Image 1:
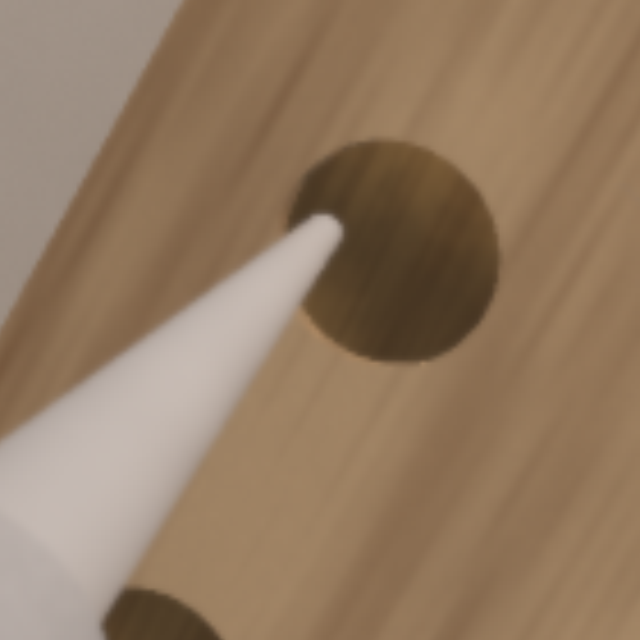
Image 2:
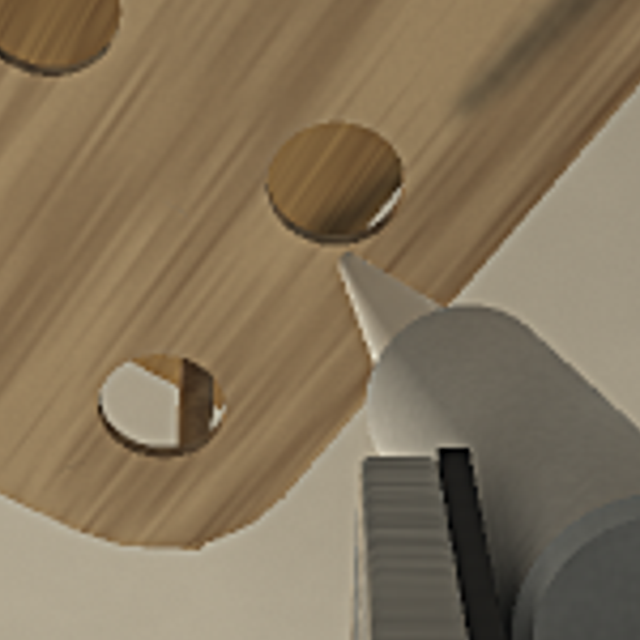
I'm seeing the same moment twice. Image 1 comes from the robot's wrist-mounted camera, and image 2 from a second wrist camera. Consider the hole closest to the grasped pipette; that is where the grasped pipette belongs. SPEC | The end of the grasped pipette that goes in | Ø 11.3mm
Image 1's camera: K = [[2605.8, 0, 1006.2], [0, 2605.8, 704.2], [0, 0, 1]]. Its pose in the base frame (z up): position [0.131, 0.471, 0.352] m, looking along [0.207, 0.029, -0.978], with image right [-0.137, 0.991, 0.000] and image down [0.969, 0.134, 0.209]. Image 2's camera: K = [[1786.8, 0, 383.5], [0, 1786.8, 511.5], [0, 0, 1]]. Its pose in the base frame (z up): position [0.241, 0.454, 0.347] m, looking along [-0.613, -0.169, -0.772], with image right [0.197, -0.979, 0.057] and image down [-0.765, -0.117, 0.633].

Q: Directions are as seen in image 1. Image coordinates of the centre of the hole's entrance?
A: (387, 254)

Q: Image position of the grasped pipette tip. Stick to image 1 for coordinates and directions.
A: (324, 230)

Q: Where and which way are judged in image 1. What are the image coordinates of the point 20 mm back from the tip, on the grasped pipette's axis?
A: (208, 354)

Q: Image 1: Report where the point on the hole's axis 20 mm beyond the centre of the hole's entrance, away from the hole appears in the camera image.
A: (313, 266)

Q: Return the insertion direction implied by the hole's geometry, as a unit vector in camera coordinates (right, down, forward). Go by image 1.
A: [0.00, -0.21, 0.98]

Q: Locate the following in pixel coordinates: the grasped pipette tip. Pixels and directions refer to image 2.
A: (348, 262)

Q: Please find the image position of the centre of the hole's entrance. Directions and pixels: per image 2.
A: (336, 185)

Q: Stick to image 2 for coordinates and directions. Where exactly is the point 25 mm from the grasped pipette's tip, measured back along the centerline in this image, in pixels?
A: (393, 317)

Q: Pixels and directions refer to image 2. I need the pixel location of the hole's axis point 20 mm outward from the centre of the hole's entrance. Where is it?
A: (343, 279)

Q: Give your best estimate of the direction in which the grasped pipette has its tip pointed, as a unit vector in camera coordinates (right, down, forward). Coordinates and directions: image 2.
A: [-0.19, -0.34, 0.92]

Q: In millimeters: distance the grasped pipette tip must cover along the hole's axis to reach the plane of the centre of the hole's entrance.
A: 13.3 mm

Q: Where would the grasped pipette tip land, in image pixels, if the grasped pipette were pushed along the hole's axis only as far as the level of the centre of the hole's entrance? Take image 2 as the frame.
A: (343, 201)

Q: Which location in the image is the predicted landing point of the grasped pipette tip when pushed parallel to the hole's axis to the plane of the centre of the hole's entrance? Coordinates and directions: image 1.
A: (373, 224)

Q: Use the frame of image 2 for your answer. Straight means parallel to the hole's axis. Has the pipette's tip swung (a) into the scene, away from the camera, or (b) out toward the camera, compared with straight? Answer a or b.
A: a

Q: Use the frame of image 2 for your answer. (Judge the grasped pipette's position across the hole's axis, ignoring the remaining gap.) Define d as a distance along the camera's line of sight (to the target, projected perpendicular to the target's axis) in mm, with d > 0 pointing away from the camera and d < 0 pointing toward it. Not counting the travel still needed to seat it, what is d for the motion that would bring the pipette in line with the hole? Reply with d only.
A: -2.1

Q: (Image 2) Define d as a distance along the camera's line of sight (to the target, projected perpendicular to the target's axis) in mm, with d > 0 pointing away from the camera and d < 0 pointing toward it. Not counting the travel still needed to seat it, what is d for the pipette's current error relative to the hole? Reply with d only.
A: 2.1

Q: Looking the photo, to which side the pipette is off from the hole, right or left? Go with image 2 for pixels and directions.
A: Right

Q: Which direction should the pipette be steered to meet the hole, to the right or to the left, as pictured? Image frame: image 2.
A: It should be steered to the left.

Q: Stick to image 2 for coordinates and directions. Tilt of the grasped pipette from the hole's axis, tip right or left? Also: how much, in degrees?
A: 9° left

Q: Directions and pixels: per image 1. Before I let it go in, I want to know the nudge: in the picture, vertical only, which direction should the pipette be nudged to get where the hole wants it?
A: Down

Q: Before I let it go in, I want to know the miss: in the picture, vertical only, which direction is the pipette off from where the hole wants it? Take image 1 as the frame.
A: Up
